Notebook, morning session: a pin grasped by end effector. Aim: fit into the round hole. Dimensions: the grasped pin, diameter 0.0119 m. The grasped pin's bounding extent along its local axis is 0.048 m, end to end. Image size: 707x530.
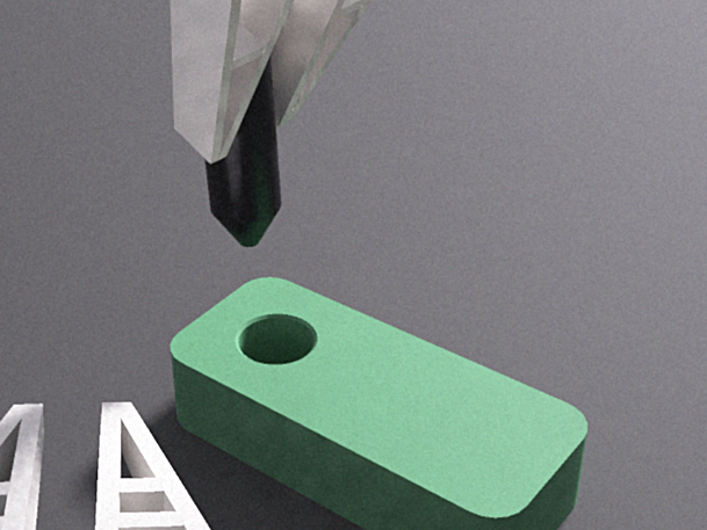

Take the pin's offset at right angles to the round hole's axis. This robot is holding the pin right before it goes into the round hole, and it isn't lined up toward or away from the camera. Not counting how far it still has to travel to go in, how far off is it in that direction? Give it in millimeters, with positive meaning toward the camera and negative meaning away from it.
+7.5 mm

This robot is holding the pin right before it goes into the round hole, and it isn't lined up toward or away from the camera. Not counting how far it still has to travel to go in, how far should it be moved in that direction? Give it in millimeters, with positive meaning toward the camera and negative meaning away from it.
-7.5 mm

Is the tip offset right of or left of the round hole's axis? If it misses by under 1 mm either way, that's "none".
left

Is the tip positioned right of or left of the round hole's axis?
left

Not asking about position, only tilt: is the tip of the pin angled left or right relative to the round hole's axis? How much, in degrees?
2° right

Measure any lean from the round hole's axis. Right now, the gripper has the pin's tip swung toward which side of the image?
Right

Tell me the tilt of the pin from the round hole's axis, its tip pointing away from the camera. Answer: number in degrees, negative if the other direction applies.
-2

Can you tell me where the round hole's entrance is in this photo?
(276, 338)

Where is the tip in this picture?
(249, 242)

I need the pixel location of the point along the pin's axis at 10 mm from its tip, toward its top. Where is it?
(244, 190)

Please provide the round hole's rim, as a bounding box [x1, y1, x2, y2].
[238, 315, 314, 362]

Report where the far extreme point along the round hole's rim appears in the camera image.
(275, 315)

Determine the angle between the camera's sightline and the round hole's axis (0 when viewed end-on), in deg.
52

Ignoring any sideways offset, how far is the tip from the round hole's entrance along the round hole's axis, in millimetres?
26.8 mm

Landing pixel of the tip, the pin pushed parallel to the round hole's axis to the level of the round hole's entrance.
(255, 365)
